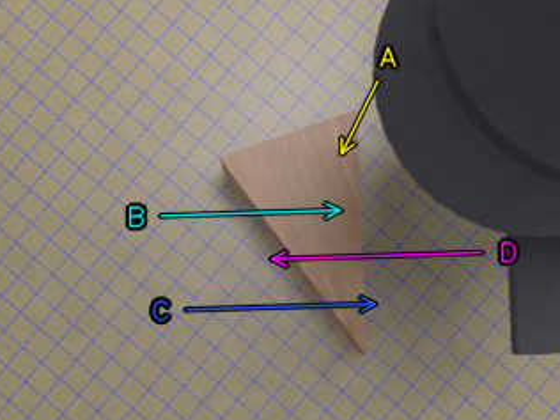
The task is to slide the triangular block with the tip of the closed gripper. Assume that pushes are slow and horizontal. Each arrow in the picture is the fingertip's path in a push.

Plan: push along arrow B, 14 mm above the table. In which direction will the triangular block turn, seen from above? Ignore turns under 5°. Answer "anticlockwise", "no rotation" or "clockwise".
clockwise
